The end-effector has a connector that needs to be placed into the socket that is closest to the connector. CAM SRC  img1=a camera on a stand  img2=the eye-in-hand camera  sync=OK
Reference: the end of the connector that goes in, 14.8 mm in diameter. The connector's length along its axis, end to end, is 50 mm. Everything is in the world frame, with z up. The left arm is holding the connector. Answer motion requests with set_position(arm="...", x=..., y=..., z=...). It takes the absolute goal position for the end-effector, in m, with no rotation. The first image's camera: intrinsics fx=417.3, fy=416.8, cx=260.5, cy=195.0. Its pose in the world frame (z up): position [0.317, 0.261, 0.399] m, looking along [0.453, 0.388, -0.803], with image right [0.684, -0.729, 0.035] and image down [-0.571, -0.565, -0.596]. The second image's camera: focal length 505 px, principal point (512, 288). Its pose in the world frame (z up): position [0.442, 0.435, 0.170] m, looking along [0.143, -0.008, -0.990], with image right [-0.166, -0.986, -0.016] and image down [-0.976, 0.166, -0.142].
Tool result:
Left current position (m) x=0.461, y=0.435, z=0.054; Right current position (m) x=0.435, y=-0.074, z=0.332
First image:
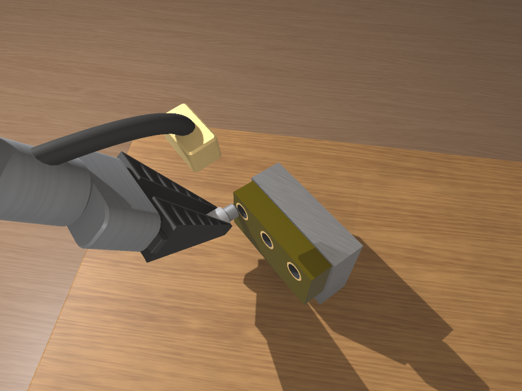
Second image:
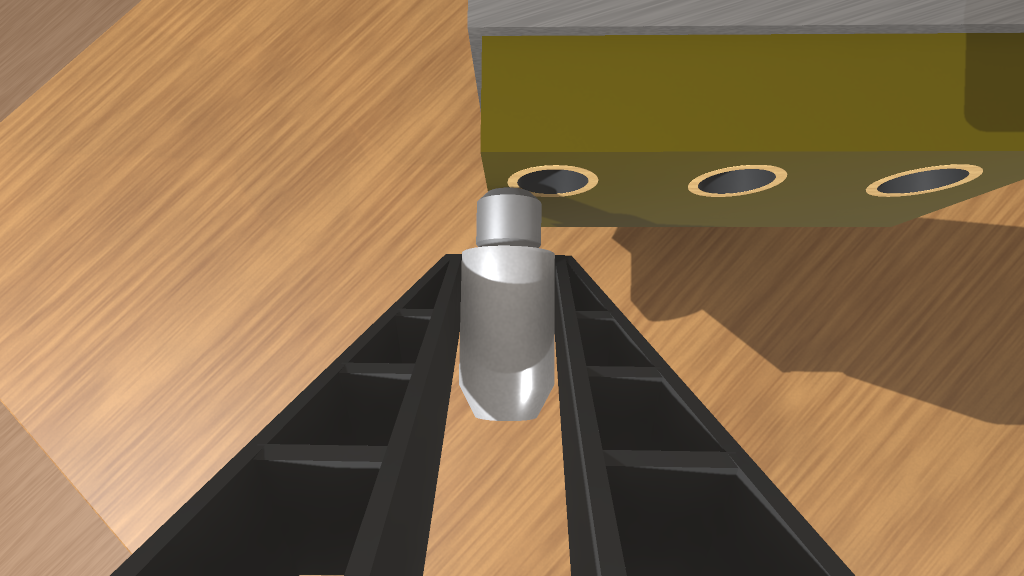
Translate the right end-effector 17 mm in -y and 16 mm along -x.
set_position(arm="right", x=0.419, y=-0.091, z=0.332)
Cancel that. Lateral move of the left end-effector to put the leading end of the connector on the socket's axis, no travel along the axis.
set_position(arm="left", x=0.459, y=0.426, z=0.061)
